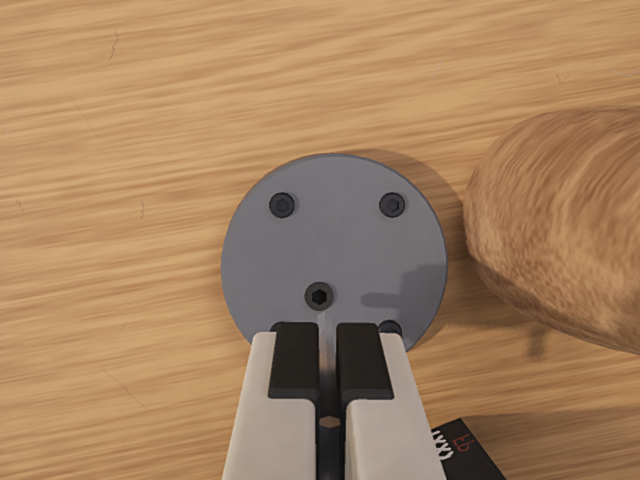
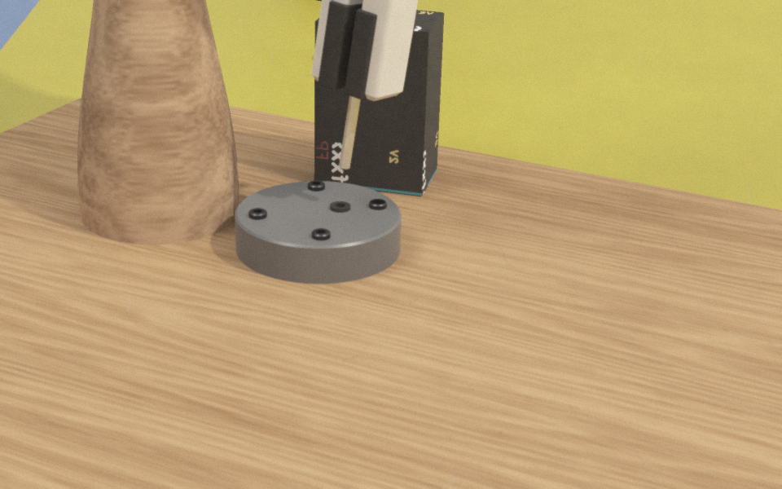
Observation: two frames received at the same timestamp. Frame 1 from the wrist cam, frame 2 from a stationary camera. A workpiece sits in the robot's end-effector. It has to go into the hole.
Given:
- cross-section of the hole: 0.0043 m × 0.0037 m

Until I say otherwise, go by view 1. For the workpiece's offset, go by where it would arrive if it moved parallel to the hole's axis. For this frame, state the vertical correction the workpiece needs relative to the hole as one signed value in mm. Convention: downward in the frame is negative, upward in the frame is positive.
+2.0 mm
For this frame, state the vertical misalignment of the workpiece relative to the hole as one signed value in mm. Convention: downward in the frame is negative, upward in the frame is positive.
-2.0 mm
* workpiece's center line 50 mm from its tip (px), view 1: x=328, y=424
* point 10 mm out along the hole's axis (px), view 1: x=323, y=306
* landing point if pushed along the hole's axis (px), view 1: x=319, y=304
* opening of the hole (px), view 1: x=319, y=297
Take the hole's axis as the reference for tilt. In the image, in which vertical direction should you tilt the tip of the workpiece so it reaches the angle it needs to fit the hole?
Down
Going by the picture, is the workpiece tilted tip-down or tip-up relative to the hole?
tip-up
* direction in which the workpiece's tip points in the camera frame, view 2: [-0.16, 0.91, 0.38]
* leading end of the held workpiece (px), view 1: x=324, y=318
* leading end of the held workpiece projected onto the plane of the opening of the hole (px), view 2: x=343, y=203
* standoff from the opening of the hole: 13.6 mm
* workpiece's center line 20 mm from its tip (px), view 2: x=352, y=113
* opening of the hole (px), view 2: x=340, y=205
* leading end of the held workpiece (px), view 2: x=344, y=167
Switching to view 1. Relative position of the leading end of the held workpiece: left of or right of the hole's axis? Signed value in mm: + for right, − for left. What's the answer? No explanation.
-0.1
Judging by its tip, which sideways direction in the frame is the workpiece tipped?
Right
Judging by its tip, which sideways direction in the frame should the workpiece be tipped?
Left
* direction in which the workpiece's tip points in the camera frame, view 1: [0.00, -0.23, 0.97]
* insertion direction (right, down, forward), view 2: [-0.03, 0.91, 0.42]
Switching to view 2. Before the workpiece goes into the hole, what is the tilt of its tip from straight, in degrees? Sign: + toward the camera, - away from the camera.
+2°
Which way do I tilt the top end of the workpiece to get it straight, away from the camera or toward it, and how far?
Toward the camera, 2 degrees
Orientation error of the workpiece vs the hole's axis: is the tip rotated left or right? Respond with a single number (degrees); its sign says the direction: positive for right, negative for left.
-8
